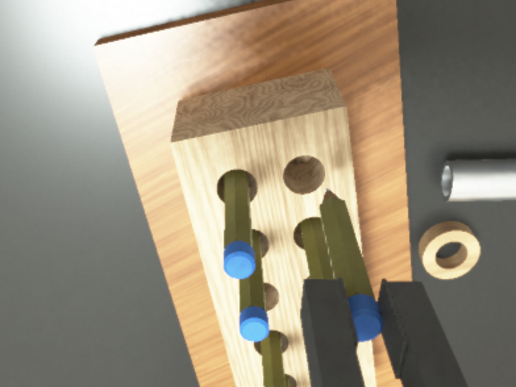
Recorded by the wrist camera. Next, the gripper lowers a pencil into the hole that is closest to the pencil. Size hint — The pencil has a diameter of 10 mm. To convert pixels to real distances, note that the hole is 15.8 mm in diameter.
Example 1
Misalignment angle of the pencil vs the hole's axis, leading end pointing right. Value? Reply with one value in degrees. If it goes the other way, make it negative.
1

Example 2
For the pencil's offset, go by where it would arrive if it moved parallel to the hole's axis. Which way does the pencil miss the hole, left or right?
right

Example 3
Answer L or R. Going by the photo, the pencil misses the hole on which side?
R

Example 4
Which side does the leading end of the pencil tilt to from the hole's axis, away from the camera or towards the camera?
away

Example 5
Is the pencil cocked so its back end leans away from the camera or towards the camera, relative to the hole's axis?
towards
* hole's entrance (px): [304, 175]
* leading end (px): [327, 189]
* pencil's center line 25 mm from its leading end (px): [335, 220]
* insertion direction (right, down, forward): [0.01, -0.58, 0.81]
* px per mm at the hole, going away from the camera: 2.5
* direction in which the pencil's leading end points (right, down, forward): [0.03, -0.55, 0.83]
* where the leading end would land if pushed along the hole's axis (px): [322, 171]
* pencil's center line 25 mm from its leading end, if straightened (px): [337, 222]
